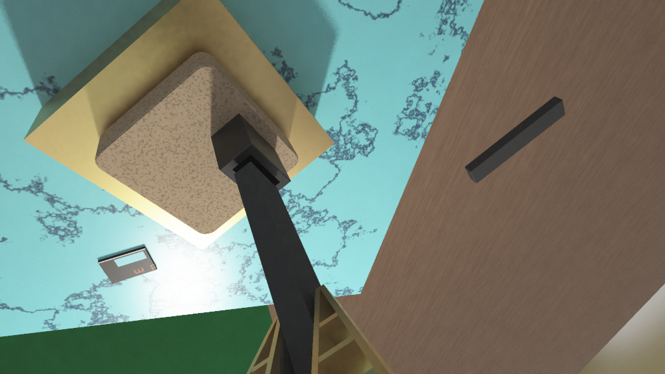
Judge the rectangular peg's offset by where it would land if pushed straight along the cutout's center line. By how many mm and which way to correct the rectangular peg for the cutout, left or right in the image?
1.1 mm right
